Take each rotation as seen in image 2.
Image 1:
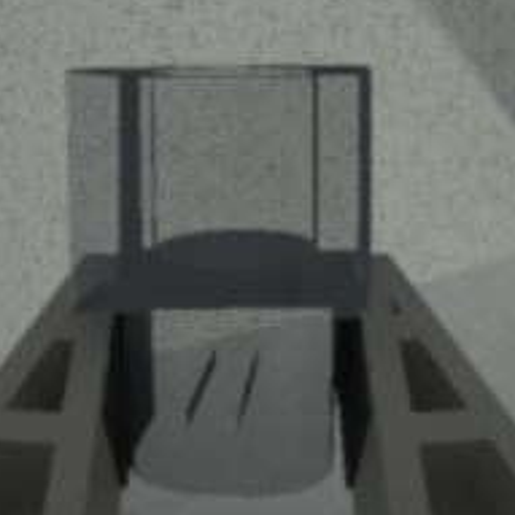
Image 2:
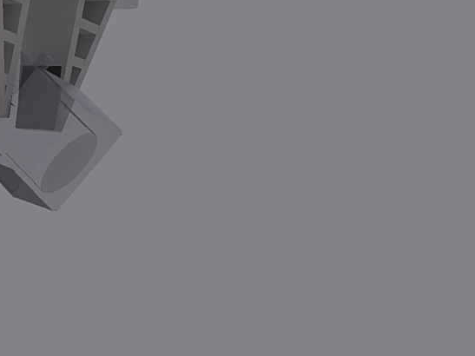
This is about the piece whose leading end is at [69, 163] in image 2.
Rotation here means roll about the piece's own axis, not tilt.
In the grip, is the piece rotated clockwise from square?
Yes

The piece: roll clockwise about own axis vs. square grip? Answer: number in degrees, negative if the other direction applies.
6

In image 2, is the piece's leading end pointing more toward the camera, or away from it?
Toward
